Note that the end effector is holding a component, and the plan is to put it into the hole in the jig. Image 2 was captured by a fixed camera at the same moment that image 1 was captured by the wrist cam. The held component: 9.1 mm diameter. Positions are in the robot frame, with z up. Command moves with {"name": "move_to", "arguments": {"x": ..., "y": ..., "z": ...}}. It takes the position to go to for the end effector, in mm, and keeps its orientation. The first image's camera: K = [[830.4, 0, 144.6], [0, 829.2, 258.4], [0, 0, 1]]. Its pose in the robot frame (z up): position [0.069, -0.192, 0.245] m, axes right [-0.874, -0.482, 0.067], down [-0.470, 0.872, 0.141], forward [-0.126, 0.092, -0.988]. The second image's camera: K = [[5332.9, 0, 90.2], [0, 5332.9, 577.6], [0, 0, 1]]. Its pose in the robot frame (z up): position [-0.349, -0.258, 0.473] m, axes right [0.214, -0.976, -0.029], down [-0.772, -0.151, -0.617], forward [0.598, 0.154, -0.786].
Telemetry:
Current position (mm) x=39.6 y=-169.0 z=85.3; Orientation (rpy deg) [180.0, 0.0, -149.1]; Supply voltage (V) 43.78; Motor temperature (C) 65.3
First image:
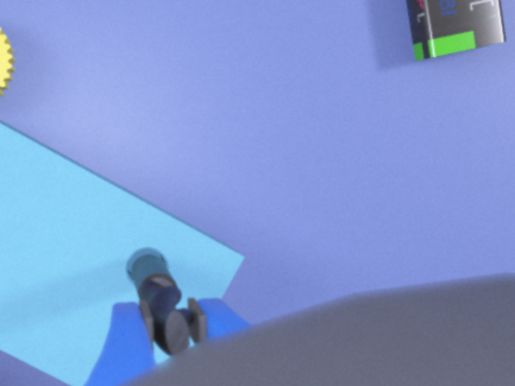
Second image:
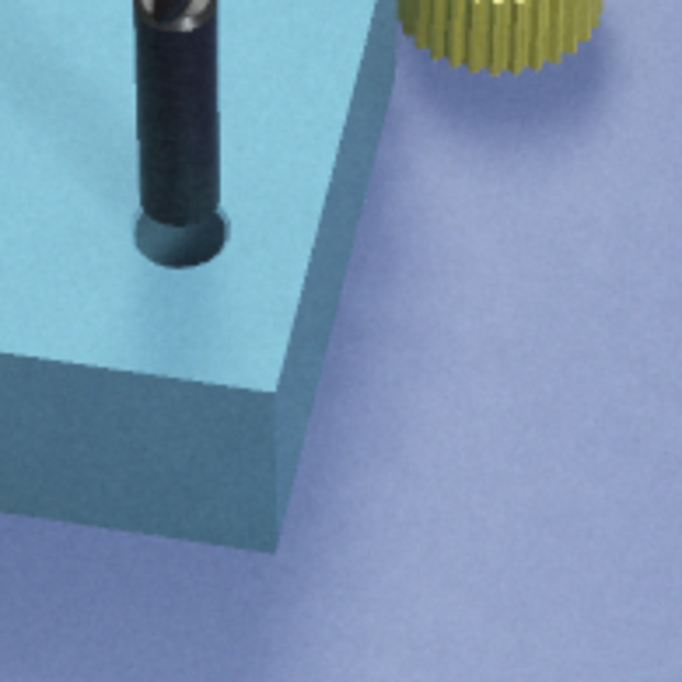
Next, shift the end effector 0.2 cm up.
{"name": "move_to", "arguments": {"x": 39.6, "y": -169.0, "z": 87.3}}
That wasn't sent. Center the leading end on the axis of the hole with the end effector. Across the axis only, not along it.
{"name": "move_to", "arguments": {"x": 39.5, "y": -168.9, "z": 85.3}}
